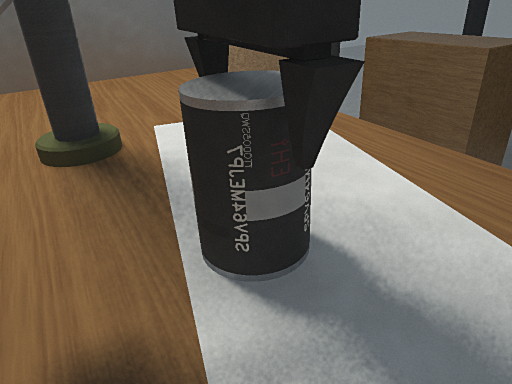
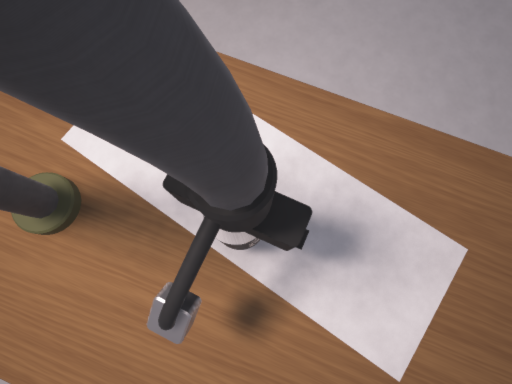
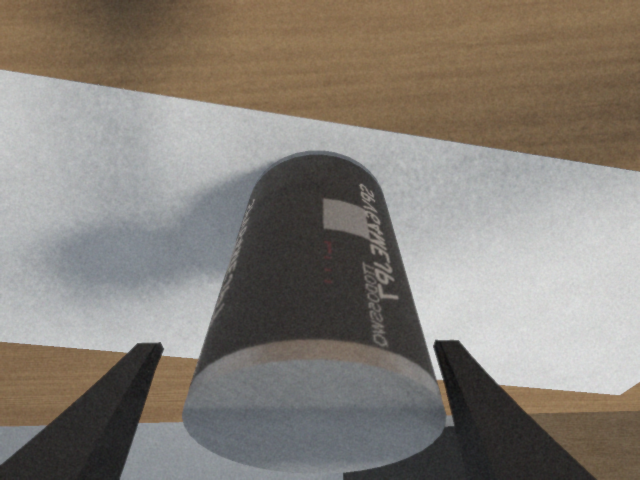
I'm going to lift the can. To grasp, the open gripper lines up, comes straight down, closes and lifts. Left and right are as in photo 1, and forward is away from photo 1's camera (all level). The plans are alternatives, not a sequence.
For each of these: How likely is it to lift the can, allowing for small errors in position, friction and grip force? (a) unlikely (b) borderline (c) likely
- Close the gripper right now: c
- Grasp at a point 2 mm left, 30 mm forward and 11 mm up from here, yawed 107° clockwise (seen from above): b
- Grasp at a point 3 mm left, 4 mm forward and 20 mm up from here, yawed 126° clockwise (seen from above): c
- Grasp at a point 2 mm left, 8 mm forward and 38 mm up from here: a
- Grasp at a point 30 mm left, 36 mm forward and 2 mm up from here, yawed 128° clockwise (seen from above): a
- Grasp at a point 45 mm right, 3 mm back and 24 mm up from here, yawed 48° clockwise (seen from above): a
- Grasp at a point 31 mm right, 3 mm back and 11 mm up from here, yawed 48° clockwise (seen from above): a
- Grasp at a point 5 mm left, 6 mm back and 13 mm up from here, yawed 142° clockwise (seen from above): c
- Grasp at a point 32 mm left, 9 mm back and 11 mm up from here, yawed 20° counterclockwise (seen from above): a
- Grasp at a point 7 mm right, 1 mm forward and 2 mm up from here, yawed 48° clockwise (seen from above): c
